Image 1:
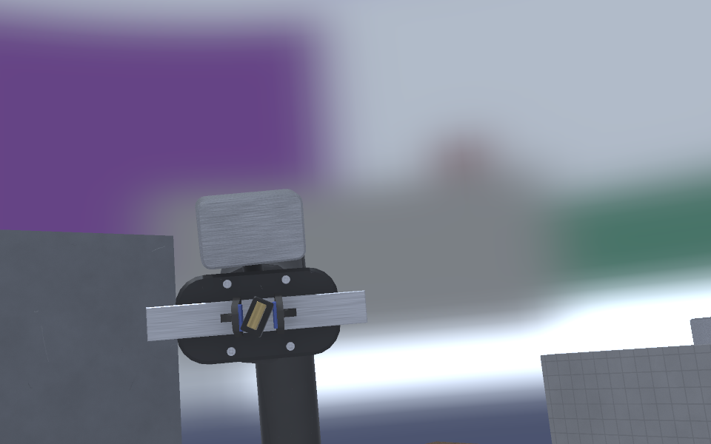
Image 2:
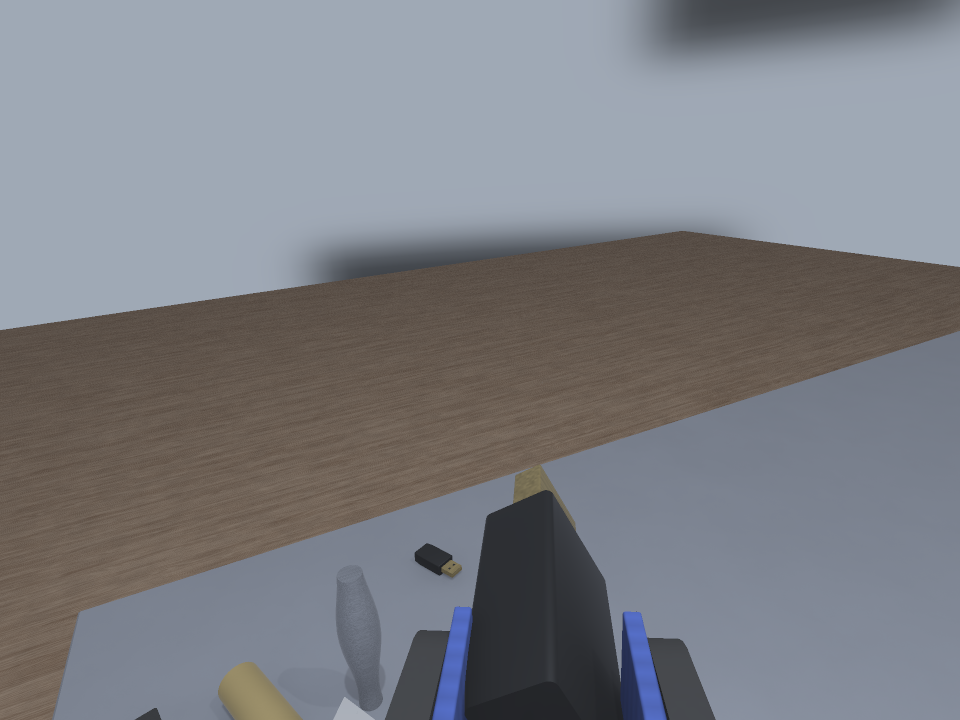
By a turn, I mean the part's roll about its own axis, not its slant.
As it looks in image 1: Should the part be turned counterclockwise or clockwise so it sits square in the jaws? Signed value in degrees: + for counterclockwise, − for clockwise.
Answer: 27
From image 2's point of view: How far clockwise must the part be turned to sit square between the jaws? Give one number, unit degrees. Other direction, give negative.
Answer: 27
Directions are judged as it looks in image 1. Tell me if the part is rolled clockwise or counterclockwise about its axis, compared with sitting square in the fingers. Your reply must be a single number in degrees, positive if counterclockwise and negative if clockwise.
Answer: -27
